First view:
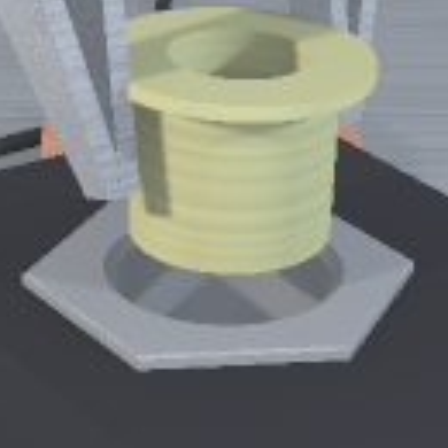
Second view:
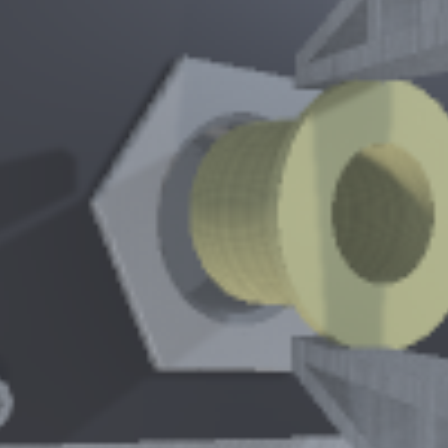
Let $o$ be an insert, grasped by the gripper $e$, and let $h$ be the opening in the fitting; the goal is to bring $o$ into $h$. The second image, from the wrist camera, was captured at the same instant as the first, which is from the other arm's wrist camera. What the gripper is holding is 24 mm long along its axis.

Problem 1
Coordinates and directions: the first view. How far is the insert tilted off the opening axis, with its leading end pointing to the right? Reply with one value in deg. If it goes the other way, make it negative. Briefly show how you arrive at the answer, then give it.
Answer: Leading end at x=230, y=227
20 mm back along its center line: x=238, y=84
If it were straight, that would be at x=238, y=84
The difference has a component of 0.7 px to the left
At about 8.16 px/mm, that's 0.7 / 8.16 = 0.1 mm
Its back end leans asin(0.1 / 20) = 0° that way
So: 0
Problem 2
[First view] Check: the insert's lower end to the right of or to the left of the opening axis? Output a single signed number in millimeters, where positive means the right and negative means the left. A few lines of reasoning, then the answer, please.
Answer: Leading end at x=230, y=227, opening at x=225, y=265
Gap along the axis ≈ 4.9 mm
Pushed straight in, it lands at x=228, y=261
Its miss has a component of 2.6 px to the right
Scale that way ≈ 7.87 px/mm
Offset = 2.6 / 7.87 = 0.3 mm
So: 0.3
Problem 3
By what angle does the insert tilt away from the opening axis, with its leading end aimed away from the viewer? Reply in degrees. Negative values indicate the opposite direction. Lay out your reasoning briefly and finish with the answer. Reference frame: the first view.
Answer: If it were straight, the insert would be seen about 63° from end-on
It's seen about 63° from end-on
Its back end leans 63 - 63 = 0°
So: 0
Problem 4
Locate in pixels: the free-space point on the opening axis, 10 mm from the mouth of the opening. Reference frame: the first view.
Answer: x=229, y=196
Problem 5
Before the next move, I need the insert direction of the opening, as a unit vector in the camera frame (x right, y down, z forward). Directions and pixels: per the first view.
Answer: [-0.12, 0.93, 0.35]
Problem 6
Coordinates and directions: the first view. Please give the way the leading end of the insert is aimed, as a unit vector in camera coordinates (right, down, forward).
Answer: [-0.12, 0.93, 0.35]
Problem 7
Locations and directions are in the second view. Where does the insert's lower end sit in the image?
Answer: x=263, y=211
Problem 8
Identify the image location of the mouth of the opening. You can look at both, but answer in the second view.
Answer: x=244, y=218
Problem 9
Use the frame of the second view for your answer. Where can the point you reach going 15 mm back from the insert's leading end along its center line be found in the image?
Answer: x=335, y=212
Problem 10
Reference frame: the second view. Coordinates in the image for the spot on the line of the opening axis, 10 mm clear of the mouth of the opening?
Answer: x=290, y=219
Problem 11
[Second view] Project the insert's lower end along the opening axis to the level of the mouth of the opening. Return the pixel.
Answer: x=241, y=211
